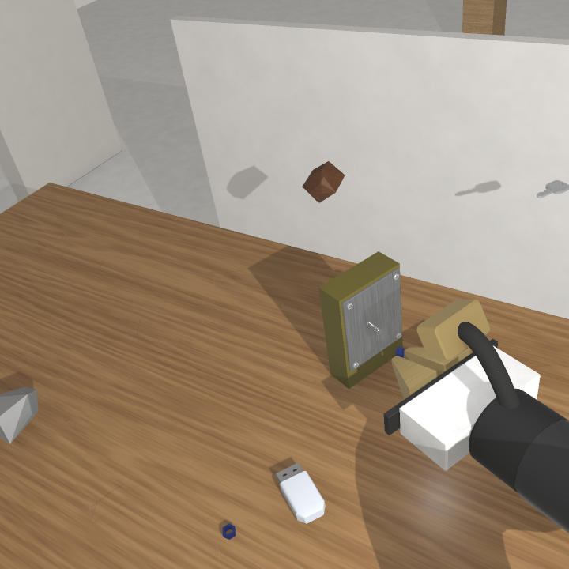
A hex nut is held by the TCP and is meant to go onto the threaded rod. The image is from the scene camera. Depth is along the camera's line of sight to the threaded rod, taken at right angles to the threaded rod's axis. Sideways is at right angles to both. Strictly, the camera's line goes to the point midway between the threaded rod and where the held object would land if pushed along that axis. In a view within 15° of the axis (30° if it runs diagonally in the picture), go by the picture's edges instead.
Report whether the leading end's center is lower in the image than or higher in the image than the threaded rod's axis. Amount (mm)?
6 mm lower
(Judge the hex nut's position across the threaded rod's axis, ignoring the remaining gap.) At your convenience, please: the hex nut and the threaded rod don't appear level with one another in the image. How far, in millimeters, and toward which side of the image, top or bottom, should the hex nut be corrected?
Toward the top, 6 mm
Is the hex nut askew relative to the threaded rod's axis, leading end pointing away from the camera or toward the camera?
Toward
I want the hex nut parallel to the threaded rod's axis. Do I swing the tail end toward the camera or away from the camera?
Toward
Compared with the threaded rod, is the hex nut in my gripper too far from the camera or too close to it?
It's too far from the camera.
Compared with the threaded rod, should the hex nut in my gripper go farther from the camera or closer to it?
It should go closer to the camera.
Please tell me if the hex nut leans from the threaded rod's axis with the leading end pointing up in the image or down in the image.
Down
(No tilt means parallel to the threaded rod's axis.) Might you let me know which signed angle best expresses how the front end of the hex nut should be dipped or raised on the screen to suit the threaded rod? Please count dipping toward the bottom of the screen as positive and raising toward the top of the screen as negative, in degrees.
-26°
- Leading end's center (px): (397, 352)
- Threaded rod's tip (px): (379, 332)
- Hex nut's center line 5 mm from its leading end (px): (402, 353)
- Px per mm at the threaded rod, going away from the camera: 0.6
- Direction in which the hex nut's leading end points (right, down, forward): [-0.90, -0.11, 0.43]
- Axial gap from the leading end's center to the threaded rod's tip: 21 mm
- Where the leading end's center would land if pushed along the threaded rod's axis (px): (379, 340)
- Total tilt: 29°
